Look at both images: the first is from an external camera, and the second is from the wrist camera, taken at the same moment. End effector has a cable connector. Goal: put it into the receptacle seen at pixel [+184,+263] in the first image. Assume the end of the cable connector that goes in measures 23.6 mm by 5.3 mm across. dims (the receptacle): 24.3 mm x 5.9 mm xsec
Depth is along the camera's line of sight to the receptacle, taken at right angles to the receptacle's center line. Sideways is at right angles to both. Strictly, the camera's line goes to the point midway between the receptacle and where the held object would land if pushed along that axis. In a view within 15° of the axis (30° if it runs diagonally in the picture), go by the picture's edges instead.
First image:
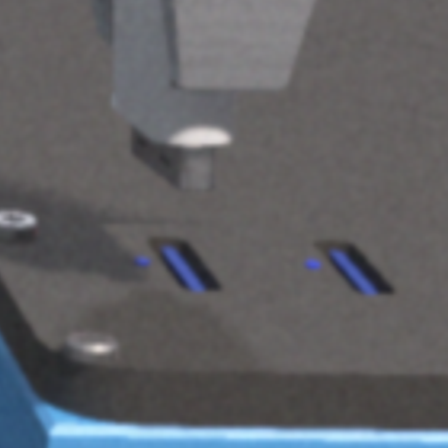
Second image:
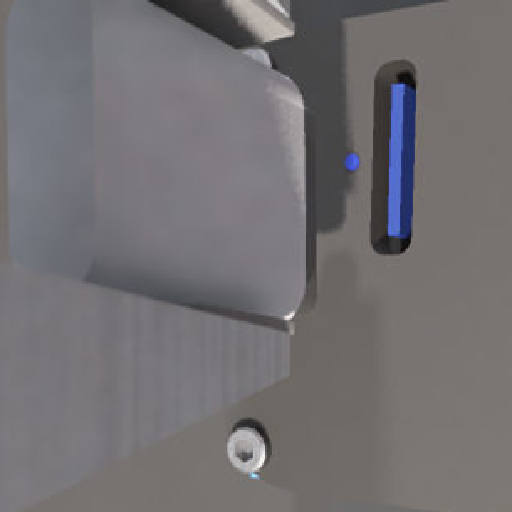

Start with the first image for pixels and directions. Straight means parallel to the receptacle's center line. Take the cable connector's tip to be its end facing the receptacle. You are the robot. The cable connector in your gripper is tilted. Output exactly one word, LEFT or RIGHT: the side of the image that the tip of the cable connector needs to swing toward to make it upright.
LEFT
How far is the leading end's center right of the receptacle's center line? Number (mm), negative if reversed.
-2.4
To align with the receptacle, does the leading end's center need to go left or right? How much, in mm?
2.4 mm right
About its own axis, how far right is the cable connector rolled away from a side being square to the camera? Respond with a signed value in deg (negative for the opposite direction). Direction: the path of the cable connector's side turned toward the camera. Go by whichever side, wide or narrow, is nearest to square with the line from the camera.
17.1
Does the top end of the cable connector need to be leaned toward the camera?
Yes
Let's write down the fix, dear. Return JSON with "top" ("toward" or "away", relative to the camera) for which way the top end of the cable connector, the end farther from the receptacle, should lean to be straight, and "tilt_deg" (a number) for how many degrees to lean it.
{"top": "toward", "tilt_deg": 2.1}
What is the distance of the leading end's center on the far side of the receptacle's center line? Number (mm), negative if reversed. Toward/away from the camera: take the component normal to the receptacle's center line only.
-9.2
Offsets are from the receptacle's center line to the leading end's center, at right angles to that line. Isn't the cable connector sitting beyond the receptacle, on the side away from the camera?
No
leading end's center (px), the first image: (172, 171)
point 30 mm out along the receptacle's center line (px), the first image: (198, 48)
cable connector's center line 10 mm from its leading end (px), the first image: (172, 97)
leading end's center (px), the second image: (298, 212)
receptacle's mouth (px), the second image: (393, 159)
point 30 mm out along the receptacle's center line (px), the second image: (260, 103)
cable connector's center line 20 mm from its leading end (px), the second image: (180, 176)
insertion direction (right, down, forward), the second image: [0.50, -0.08, 0.87]
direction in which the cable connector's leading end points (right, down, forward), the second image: [0.53, -0.02, 0.85]
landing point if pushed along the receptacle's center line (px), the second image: (359, 227)
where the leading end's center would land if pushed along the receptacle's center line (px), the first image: (164, 282)
